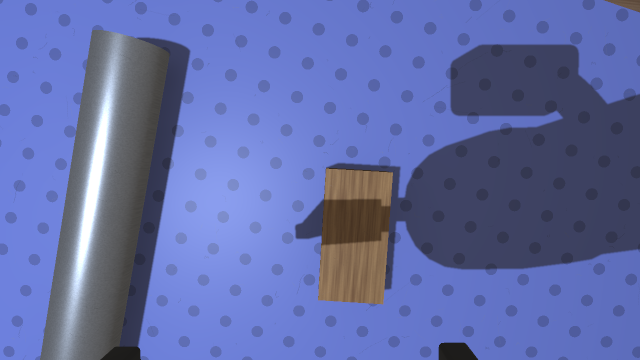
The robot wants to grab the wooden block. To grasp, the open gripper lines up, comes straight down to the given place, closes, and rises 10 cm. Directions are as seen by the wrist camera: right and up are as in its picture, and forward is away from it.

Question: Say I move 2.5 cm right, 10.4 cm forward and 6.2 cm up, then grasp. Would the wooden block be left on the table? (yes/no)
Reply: yes

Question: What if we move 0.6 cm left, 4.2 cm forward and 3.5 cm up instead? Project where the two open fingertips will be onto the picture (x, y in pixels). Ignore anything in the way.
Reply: [180, 212] and [384, 209]
